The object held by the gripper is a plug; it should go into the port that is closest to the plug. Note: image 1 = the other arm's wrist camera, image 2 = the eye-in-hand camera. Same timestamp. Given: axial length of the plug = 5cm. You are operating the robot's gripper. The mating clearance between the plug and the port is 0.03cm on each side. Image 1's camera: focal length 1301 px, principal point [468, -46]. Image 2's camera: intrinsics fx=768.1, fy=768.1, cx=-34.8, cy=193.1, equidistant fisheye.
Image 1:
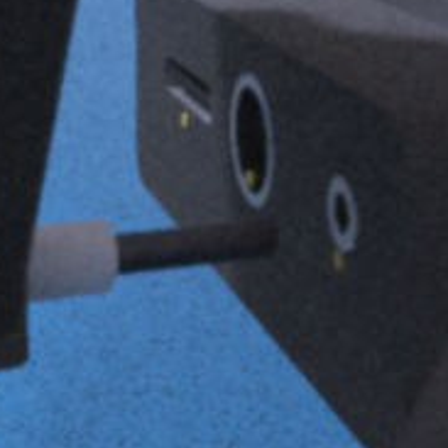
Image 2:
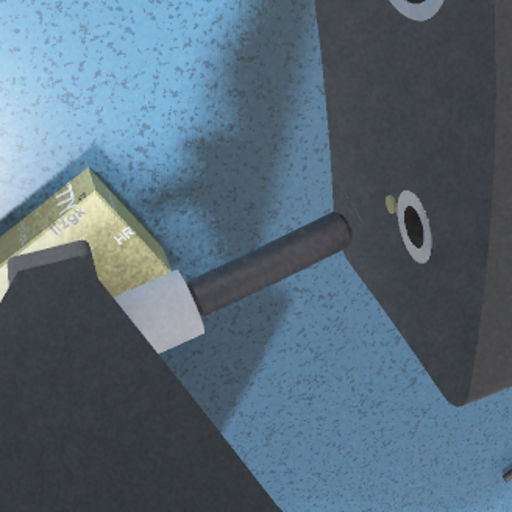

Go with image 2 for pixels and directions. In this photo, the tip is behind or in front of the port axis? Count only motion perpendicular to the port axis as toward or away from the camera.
Behind
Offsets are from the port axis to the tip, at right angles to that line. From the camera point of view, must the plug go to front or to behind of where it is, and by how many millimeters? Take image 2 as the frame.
To front, 0.9 mm
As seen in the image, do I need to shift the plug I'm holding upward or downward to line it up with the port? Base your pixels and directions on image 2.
downward
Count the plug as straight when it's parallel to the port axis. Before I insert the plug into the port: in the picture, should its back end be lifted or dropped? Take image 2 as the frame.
Lifted
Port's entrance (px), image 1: [341, 213]
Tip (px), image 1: [272, 237]
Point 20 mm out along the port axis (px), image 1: [151, 239]
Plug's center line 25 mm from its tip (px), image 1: [30, 263]
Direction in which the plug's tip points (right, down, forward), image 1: [0.81, 0.03, 0.59]
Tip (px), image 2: [345, 226]
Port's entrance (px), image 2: [414, 226]
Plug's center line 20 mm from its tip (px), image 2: [172, 309]
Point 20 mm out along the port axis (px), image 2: [237, 278]
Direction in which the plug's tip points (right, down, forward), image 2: [0.91, -0.41, -0.12]
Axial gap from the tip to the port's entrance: 7.2 mm
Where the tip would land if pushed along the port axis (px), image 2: [405, 208]
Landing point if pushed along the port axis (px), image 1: [337, 228]
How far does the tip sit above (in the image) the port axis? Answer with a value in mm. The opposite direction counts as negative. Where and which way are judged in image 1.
-1.4
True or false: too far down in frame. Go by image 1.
True
